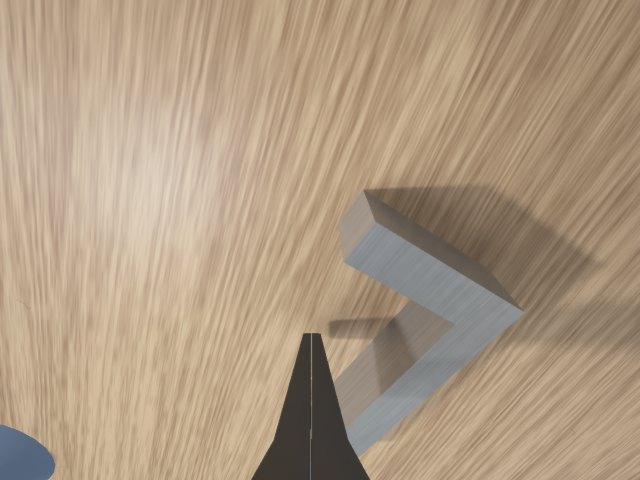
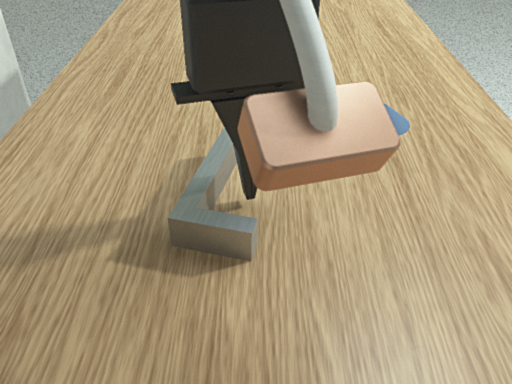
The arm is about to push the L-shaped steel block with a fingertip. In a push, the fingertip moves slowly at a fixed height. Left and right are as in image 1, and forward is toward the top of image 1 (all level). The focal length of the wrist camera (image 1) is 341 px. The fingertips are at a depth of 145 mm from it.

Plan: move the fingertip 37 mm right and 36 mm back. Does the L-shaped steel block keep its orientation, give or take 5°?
No
